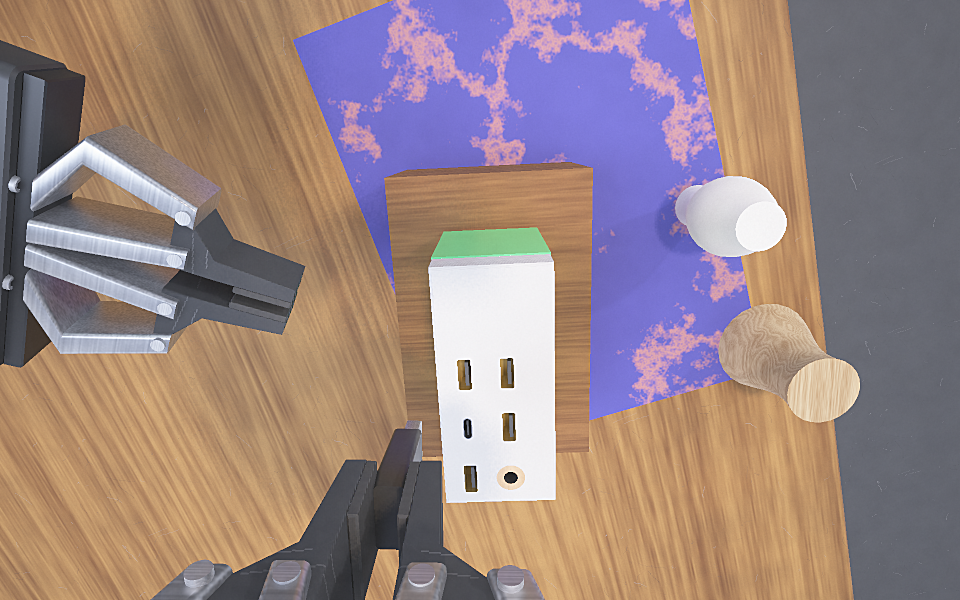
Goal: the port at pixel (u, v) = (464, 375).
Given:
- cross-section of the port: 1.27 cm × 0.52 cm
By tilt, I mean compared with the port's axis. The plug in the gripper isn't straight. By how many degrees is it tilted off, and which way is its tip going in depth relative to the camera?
5°, tip away from the camera

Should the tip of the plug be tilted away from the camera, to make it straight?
No

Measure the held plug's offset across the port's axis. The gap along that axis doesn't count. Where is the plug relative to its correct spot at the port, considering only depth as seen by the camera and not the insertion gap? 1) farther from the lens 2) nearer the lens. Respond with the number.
1

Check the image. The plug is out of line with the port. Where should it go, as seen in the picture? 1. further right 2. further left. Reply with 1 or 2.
1

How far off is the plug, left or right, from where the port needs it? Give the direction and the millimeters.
13.0 mm left

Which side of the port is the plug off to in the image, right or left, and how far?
Left, 13.0 mm
